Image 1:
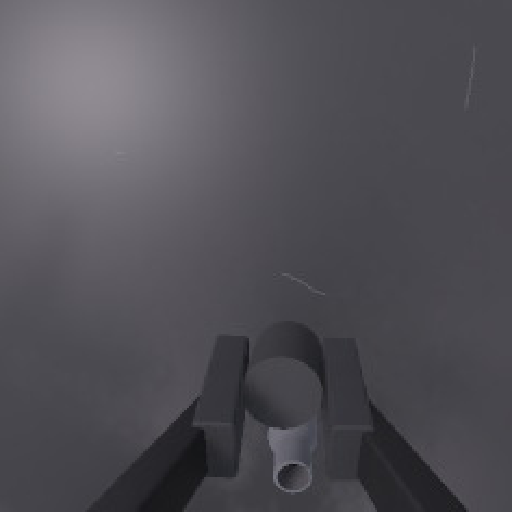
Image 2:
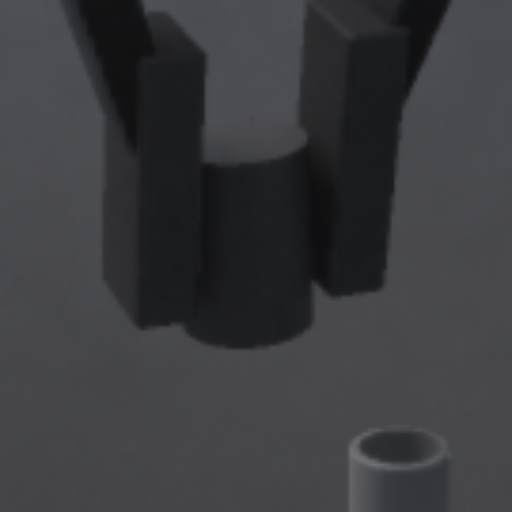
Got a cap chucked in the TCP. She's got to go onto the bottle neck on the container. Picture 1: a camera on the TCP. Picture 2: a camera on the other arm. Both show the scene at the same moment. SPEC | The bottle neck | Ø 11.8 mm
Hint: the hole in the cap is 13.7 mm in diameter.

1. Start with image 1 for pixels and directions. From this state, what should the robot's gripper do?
Swing the cap's tail end 3 deg right and 2 deg toward the camera, pivoting on its leading end. Move the cap 0.1 cm right and 4.1 cm away from the camera. Then guide it straight on.
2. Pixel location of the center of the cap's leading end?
[287, 352]
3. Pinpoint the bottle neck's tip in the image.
[293, 477]
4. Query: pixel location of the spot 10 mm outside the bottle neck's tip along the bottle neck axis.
[293, 496]
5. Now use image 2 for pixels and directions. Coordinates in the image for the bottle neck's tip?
[399, 446]
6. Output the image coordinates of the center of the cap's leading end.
[248, 321]
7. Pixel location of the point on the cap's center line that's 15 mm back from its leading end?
[242, 216]
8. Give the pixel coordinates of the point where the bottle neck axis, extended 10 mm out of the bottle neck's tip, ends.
[400, 367]
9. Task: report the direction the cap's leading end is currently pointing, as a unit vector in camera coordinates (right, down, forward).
[0.06, 0.89, 0.46]
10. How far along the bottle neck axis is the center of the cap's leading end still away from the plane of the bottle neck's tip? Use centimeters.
0.2 cm
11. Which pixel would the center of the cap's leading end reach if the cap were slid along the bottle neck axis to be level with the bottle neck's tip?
[248, 335]
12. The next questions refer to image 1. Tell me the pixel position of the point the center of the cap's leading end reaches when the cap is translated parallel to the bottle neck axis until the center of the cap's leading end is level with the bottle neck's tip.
[288, 350]
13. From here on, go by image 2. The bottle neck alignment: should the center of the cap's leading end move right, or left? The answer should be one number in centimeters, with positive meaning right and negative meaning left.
1.9
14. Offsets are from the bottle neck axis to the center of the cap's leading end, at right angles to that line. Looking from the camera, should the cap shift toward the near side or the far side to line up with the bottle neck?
Near side
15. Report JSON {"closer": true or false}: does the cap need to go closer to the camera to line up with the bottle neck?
{"closer": true}
